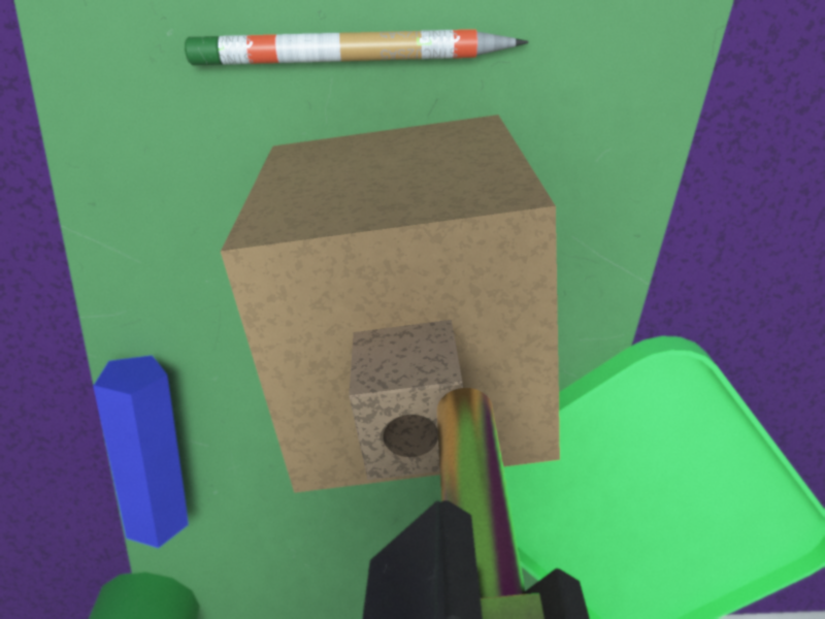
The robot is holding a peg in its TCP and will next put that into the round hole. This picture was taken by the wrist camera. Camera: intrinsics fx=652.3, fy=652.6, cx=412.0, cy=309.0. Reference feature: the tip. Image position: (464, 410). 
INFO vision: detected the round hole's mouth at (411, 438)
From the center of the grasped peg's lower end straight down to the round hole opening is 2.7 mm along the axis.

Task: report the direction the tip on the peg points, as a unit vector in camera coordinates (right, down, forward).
[0.00, -0.48, 0.88]

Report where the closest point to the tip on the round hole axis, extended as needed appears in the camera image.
(411, 444)

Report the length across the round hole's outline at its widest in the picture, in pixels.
56 px

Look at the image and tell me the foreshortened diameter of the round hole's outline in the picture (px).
42 px

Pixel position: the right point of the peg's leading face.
(492, 408)

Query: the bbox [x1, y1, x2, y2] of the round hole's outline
[383, 416, 438, 459]

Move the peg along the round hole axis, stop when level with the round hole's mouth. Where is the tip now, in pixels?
(463, 404)

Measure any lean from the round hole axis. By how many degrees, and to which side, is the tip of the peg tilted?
2° to the right

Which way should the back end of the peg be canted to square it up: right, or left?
It should be canted right.

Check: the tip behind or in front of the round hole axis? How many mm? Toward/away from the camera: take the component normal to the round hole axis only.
in front, 10.0 mm

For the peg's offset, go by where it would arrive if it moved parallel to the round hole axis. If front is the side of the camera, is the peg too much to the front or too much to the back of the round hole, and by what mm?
Too much to the front, 10.0 mm.

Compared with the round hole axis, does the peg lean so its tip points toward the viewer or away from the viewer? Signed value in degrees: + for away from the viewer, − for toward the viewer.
2
